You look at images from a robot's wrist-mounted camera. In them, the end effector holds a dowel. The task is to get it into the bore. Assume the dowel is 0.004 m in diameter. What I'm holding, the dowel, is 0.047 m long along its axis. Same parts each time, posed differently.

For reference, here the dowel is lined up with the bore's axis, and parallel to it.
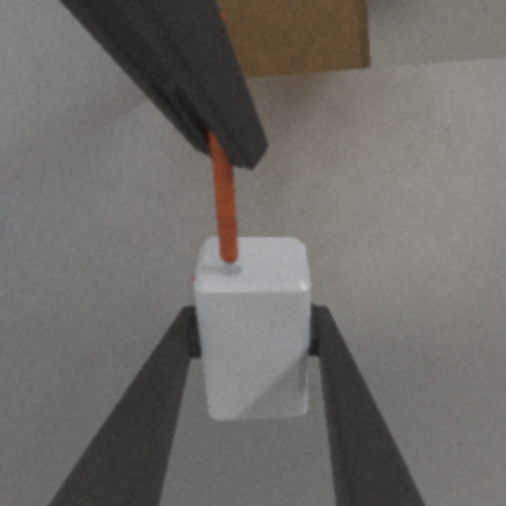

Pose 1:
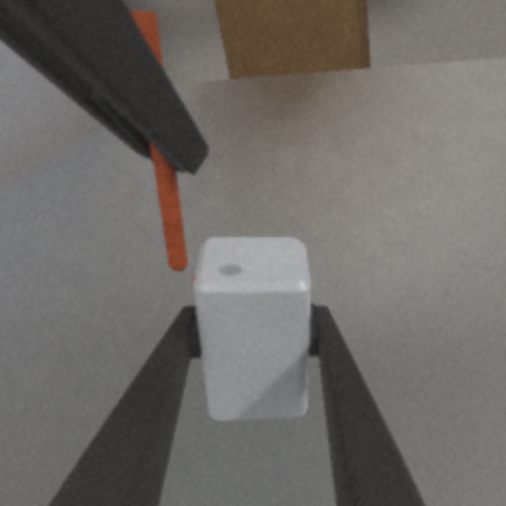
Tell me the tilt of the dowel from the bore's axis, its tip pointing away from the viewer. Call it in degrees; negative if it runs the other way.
-4.5
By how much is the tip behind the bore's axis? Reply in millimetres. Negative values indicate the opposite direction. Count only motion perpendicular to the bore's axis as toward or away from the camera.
-1.6
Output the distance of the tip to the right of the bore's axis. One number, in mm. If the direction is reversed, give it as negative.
-10.8
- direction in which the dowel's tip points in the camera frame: [-0.05, 0.84, 0.54]
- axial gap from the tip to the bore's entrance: 1.3 mm

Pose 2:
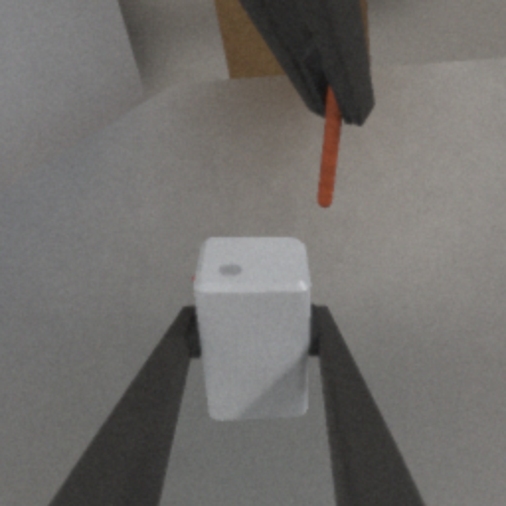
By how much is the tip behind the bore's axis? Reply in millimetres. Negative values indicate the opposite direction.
26.2
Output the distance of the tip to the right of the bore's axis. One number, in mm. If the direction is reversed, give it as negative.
22.5
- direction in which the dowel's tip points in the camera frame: [-0.14, 0.79, 0.59]
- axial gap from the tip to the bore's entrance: 4.6 mm

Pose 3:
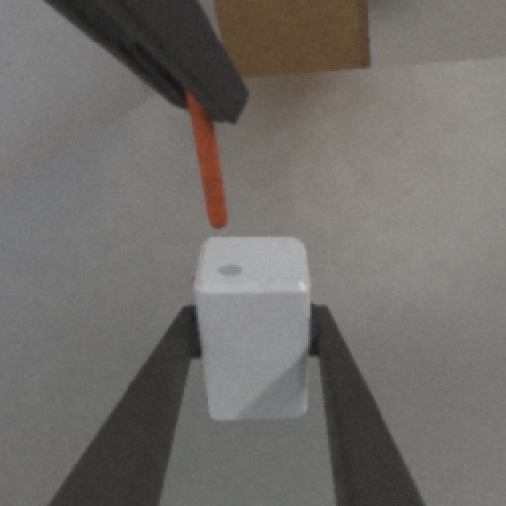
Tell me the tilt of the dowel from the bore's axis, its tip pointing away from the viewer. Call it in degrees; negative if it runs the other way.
3.2
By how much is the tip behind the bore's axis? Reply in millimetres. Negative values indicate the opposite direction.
-2.9
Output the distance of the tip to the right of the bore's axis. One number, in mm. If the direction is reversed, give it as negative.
-1.6
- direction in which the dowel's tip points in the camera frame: [-0.02, 0.76, 0.65]
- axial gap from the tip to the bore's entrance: 11.4 mm

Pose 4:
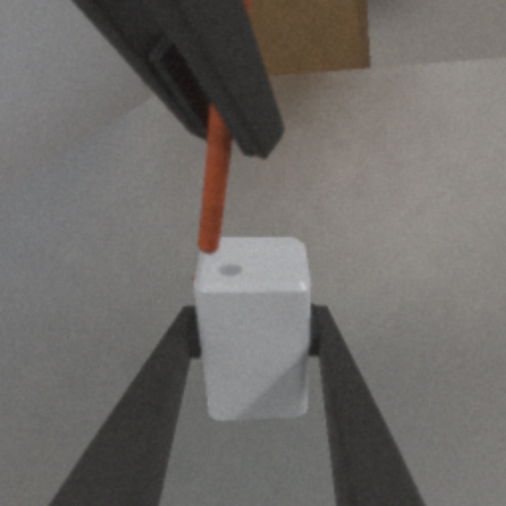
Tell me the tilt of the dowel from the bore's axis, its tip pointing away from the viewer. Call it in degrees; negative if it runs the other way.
10.0
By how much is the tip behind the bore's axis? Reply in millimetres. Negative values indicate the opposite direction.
-10.0
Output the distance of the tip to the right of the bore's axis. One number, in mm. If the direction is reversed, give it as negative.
-4.3
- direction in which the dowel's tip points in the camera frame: [-0.27, 0.69, 0.68]
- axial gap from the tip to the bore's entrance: 9.5 mm

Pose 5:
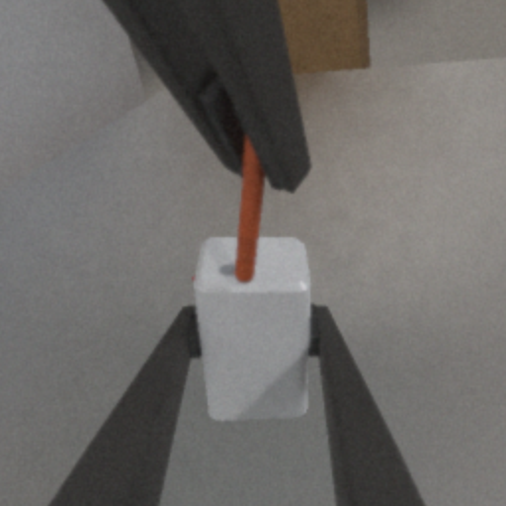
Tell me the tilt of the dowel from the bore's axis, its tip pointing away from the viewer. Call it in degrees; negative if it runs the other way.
4.6
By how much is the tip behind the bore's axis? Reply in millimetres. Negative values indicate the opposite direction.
-8.6
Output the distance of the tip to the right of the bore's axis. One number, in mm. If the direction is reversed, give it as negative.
2.7
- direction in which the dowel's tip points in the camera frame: [-0.21, 0.75, 0.63]
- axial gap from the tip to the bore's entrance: 1.8 mm

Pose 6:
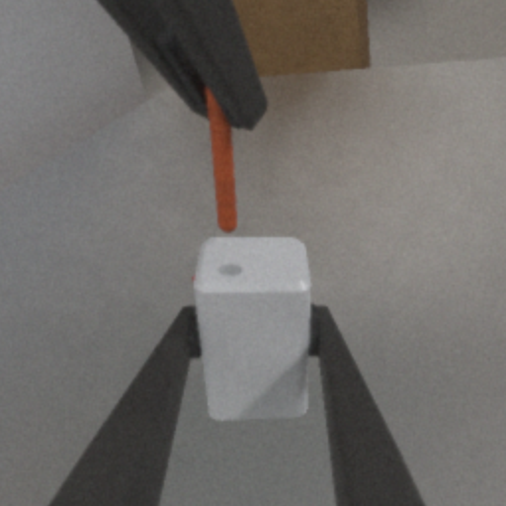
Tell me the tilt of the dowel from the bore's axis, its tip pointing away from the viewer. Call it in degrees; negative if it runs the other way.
-0.1
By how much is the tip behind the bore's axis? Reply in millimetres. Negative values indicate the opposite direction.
0.2
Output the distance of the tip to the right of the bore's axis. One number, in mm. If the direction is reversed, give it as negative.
0.1
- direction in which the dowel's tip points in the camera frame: [-0.07, 0.80, 0.60]
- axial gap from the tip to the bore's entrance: 9.0 mm

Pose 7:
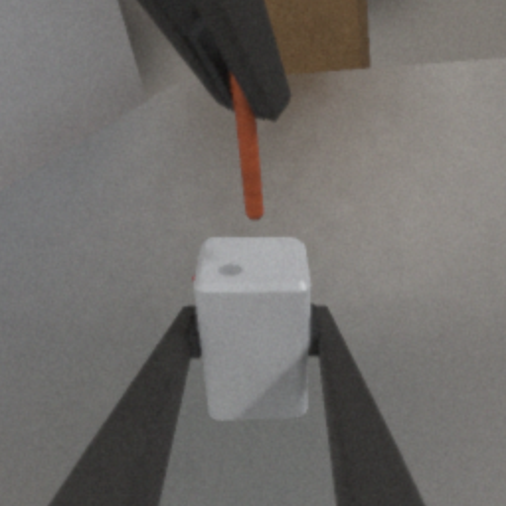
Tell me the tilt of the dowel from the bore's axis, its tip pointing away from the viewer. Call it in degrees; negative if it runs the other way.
1.5
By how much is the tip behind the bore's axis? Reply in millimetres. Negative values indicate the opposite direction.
5.6
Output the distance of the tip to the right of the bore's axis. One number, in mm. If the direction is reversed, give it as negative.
6.1
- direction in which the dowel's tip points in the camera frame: [-0.02, 0.78, 0.63]
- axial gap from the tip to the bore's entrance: 9.4 mm
